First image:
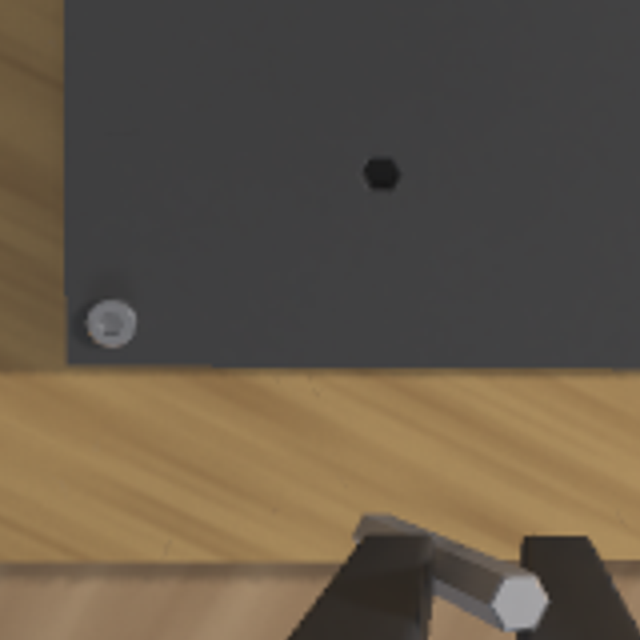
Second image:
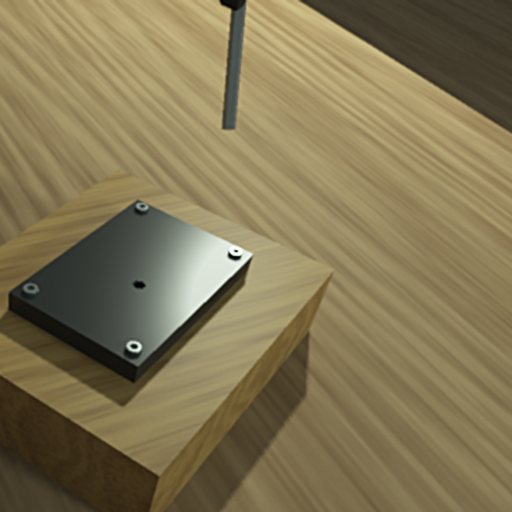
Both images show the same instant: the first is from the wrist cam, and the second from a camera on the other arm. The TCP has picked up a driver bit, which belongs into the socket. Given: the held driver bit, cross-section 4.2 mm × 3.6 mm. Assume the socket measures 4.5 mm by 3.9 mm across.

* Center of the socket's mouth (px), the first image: (379, 174)
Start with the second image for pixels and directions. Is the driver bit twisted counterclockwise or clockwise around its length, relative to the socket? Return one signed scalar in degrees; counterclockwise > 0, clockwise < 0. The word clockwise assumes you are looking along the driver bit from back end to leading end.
1
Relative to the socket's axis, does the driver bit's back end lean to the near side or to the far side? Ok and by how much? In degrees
Far side, 16°
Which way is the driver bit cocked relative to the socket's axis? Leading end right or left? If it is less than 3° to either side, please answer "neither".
Right
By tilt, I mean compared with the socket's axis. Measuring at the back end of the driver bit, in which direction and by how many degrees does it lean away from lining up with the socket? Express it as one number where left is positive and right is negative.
+9°
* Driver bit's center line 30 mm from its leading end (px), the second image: (237, 20)
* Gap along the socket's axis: 69.5 mm
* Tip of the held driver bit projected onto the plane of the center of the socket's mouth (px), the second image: (183, 305)
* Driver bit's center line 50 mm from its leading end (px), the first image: (505, 596)
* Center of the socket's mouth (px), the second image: (139, 284)
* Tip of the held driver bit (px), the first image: (374, 534)
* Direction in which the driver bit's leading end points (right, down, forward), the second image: [0.00, 0.91, 0.42]
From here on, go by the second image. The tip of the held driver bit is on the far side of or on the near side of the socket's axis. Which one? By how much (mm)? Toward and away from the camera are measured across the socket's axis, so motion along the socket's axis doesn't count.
Near side, 6.3 mm
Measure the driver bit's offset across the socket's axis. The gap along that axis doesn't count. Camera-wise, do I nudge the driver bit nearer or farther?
farther
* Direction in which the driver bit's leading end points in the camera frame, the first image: [-0.27, 0.13, 0.95]
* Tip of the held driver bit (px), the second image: (228, 129)
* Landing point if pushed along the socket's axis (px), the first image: (387, 327)
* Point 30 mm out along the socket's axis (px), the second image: (152, 216)
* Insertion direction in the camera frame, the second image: [-0.10, 0.73, 0.68]
